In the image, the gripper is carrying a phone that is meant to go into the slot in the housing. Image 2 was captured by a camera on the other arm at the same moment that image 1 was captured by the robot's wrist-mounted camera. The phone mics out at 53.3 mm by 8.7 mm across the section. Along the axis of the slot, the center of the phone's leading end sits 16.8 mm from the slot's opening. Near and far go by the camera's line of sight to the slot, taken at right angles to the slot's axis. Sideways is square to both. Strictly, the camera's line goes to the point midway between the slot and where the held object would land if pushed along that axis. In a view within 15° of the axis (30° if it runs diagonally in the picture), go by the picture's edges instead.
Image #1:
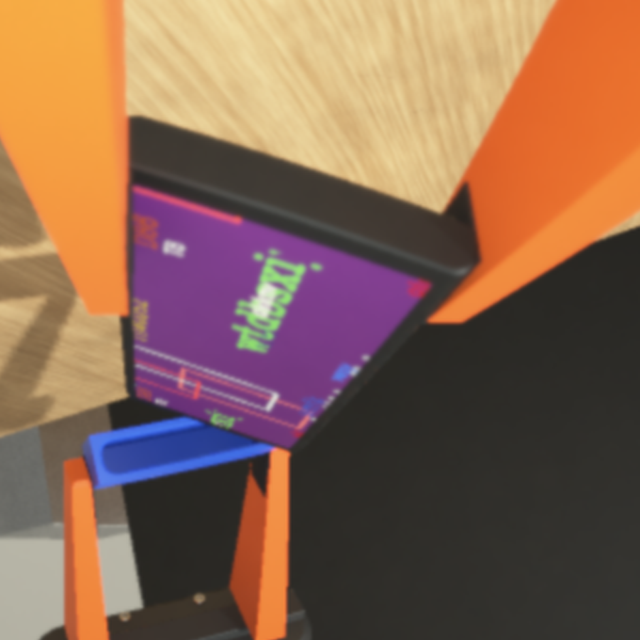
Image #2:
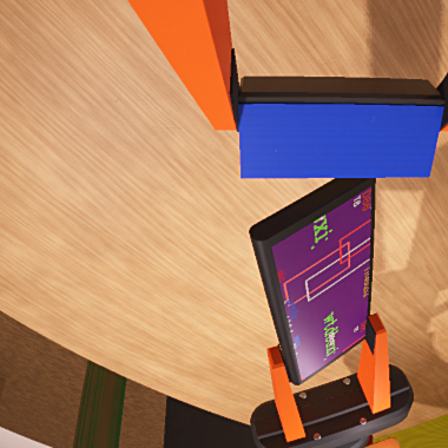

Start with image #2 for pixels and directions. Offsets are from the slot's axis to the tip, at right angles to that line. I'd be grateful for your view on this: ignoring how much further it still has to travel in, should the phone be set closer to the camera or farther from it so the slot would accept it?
closer
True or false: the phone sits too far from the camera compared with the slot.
True
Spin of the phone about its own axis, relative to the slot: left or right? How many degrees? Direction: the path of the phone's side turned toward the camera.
32° right
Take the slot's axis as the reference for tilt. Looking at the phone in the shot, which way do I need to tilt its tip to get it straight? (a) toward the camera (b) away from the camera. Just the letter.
b
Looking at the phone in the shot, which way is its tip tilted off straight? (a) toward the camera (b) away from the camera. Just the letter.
a
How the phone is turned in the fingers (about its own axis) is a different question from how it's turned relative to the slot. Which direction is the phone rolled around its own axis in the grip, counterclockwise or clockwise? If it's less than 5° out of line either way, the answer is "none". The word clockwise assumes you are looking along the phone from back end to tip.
clockwise
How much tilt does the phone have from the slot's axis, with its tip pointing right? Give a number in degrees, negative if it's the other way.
-7
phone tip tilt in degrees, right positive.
-7
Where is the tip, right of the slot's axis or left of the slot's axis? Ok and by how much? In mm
5.5 mm left
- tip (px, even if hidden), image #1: [216, 412]
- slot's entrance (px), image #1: [190, 440]
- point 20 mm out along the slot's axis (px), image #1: [207, 431]
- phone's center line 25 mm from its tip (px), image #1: [224, 388]
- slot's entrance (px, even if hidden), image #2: [335, 165]
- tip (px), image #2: [316, 198]
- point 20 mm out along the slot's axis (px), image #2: [330, 214]
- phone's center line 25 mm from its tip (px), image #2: [320, 244]
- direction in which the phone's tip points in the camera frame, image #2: [-0.14, -0.79, -0.59]
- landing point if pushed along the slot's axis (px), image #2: [319, 157]
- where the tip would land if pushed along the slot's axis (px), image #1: [201, 421]
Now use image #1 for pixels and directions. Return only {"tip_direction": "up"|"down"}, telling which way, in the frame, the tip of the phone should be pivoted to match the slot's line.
{"tip_direction": "up"}
